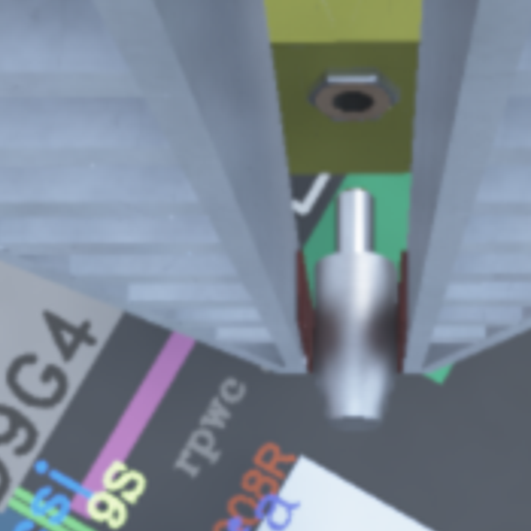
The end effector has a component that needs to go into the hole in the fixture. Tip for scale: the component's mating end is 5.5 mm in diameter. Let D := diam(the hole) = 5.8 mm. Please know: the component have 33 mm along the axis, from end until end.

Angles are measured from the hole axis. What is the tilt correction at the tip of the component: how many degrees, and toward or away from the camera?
3° toward the camera

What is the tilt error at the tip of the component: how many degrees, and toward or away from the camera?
3° away from the camera

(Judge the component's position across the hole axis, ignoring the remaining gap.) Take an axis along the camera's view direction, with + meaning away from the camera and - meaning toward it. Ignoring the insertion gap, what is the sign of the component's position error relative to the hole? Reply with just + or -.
+

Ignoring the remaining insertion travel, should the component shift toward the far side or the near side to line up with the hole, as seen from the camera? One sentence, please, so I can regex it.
It should shift toward the near side.

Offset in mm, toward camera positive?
-7.0 mm
